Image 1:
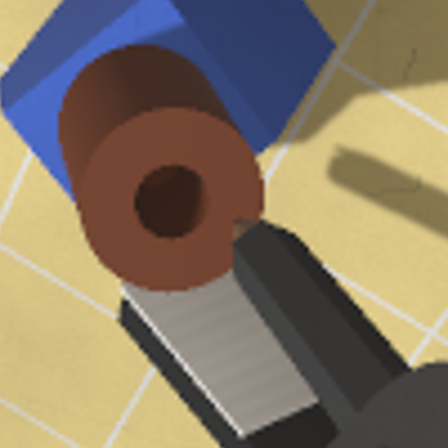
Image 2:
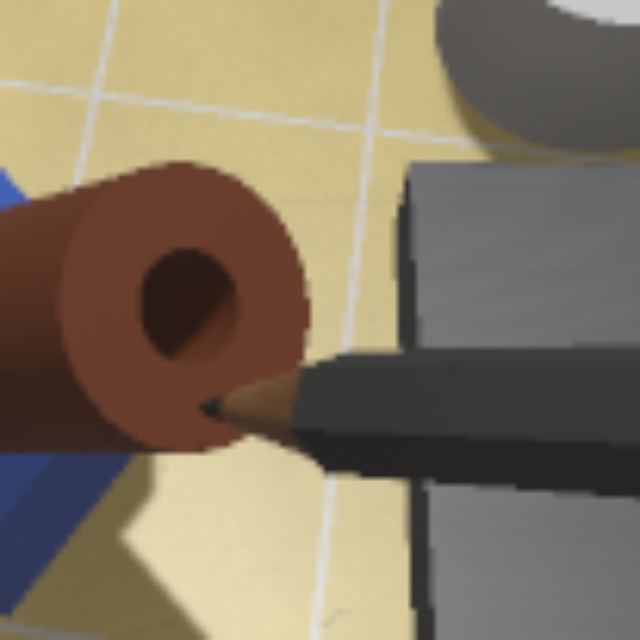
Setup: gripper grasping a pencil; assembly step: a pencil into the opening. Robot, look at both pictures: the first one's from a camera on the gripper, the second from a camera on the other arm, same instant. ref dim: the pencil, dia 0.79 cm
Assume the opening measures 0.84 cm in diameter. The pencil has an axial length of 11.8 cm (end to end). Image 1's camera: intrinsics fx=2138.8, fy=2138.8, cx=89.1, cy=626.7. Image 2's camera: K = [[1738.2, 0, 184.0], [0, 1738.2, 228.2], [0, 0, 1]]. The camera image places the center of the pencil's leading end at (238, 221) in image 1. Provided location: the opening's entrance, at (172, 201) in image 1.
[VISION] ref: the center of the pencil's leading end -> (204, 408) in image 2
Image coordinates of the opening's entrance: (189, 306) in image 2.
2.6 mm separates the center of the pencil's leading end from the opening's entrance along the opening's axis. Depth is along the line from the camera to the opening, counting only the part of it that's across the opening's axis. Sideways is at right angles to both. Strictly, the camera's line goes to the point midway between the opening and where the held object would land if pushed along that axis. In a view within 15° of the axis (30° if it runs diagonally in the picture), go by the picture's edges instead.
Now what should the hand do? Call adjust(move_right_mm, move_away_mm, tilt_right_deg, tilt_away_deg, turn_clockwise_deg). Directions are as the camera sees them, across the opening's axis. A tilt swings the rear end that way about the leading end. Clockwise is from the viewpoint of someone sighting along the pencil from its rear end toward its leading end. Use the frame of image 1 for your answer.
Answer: adjust(-5.6, -4.7, -3, 0, 0)

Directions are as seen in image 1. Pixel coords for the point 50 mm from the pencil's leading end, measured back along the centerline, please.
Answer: (341, 354)

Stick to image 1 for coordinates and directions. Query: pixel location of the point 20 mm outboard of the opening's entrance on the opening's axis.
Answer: (194, 252)

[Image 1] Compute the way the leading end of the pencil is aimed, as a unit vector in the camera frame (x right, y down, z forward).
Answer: [-0.12, -0.41, 0.90]

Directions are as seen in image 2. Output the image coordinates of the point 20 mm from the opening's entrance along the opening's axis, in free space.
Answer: (356, 282)

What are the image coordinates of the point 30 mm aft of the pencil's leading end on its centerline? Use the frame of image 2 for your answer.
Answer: (504, 416)

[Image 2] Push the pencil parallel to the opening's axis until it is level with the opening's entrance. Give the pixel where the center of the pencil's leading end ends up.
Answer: (184, 409)

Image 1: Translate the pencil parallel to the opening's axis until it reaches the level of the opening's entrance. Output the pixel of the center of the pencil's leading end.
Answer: (235, 215)

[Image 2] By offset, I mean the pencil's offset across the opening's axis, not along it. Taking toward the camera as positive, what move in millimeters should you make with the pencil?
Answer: -1 mm

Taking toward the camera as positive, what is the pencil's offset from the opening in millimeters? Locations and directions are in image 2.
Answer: 1 mm

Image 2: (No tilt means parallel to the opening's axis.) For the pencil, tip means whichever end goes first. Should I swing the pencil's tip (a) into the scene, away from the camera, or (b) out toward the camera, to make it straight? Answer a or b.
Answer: a

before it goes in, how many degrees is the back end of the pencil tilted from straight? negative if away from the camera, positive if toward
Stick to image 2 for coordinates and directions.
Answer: -2°
